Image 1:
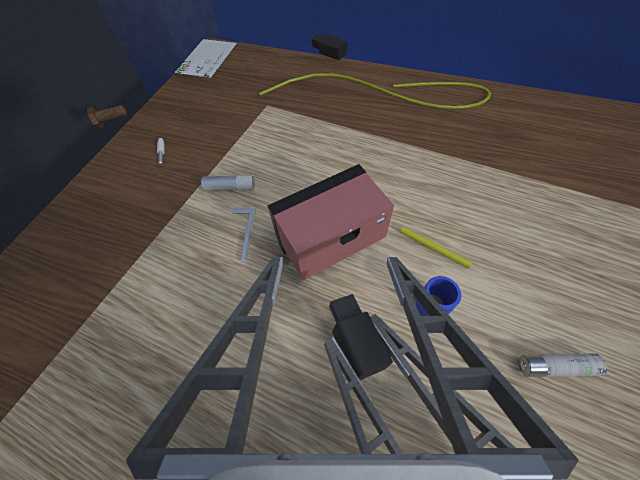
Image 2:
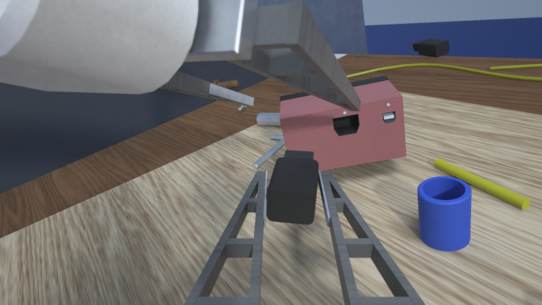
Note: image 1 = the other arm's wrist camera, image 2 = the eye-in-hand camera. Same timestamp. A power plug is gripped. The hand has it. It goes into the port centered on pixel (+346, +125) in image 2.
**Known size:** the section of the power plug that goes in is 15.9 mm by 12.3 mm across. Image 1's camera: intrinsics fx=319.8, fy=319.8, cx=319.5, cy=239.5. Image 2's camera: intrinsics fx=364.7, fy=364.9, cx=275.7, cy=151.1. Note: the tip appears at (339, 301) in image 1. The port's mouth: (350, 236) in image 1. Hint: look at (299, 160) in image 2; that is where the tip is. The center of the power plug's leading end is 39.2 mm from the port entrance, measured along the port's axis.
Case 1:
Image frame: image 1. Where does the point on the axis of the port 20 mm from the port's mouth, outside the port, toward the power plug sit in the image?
(365, 257)
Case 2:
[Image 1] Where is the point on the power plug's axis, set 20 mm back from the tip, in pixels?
(353, 329)
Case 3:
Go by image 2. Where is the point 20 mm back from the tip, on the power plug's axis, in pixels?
(296, 177)
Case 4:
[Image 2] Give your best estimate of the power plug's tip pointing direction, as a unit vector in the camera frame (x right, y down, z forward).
[0.15, -0.44, 0.88]
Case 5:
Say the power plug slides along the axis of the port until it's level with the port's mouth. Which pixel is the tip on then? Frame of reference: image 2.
(297, 132)
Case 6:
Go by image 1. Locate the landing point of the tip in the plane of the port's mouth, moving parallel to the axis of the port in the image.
(311, 255)
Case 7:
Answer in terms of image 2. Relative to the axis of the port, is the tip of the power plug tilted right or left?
Right
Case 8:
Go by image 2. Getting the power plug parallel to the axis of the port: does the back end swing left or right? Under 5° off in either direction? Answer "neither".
Right
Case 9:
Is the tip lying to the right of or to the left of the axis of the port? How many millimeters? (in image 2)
32.3 mm left
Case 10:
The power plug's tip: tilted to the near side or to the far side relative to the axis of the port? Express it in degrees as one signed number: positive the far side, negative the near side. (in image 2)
2
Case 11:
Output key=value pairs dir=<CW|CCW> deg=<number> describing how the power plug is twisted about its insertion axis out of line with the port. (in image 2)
dir=CW deg=12
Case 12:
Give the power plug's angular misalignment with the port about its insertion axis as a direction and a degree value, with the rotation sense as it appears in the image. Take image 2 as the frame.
clockwise 12 deg
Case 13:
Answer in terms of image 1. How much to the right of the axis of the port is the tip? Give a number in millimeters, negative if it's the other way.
-30.8
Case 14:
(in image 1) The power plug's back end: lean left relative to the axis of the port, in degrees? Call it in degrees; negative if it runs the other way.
6
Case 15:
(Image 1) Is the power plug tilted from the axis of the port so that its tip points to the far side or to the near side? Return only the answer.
Far side
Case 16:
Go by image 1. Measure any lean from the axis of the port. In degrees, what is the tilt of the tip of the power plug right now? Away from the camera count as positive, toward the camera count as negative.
+3°
